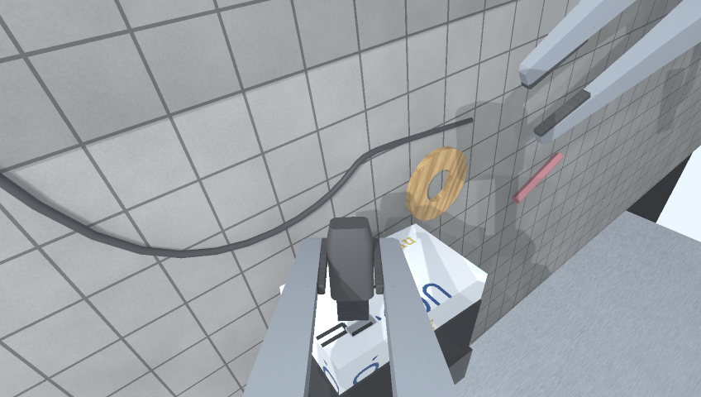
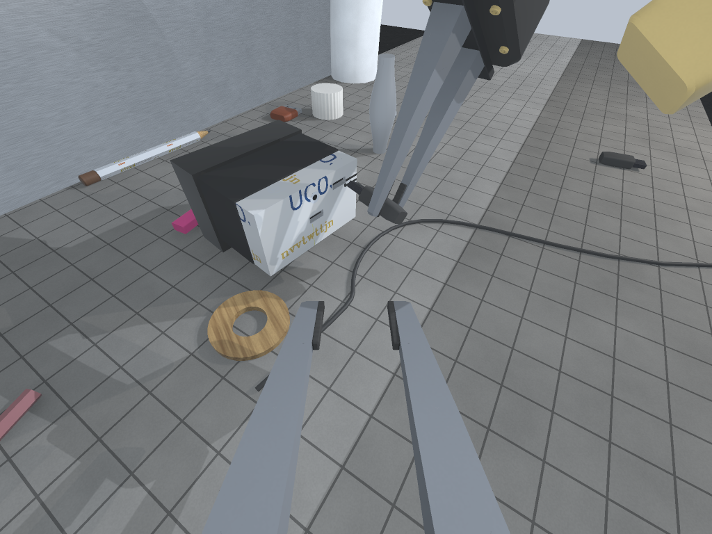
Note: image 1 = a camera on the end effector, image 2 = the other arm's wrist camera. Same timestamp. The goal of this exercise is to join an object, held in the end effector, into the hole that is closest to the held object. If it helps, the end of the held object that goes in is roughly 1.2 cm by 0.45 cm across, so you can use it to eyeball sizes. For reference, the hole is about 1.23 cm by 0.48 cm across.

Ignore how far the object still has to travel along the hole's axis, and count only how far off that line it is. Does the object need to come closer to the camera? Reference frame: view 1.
No.
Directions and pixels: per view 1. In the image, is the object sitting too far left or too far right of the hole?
Left
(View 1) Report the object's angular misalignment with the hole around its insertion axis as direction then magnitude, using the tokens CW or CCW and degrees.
CW 35
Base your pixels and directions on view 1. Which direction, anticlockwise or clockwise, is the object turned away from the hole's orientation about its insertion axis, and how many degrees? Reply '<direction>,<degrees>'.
clockwise,35
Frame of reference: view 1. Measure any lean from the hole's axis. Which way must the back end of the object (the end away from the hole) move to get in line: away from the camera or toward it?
Toward it
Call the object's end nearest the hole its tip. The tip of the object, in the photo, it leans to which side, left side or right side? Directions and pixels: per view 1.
right
